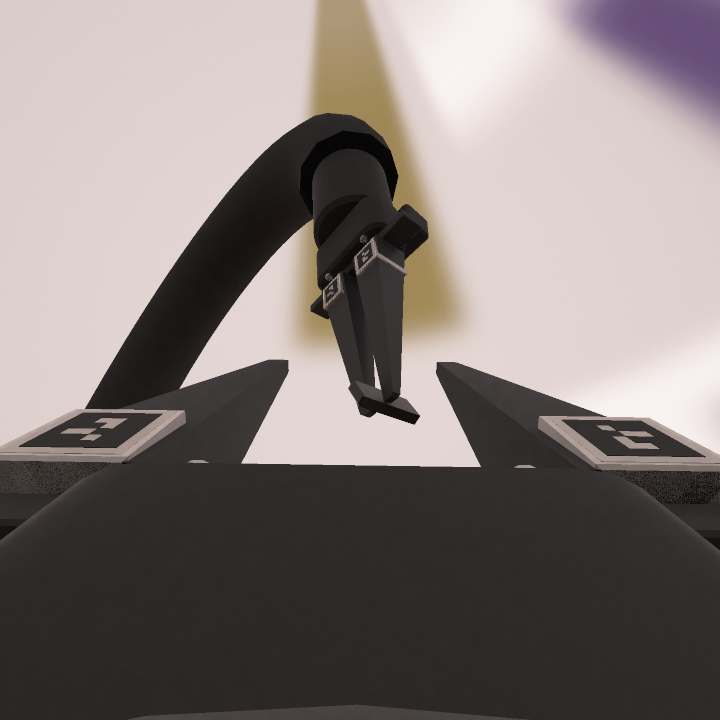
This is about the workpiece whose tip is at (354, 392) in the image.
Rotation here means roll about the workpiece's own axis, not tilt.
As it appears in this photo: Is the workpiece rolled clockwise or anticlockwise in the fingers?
anticlockwise
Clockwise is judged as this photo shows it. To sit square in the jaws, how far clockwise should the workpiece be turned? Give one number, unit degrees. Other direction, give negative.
27
